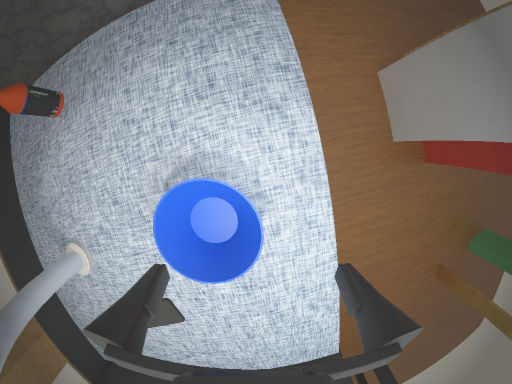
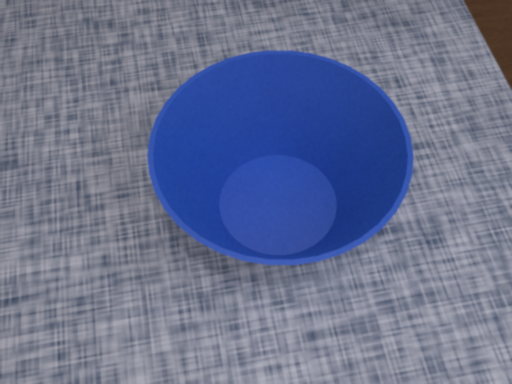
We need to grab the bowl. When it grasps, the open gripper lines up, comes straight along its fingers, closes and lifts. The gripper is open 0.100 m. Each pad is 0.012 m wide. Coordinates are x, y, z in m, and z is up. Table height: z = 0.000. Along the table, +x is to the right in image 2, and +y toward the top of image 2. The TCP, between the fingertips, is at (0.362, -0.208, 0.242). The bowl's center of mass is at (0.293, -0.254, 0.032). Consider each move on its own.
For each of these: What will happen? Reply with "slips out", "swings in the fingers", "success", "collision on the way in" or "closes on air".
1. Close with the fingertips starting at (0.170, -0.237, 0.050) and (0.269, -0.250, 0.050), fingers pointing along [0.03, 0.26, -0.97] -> swings in the fingers
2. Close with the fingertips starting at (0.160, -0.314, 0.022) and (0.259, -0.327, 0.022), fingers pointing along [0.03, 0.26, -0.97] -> collision on the way in
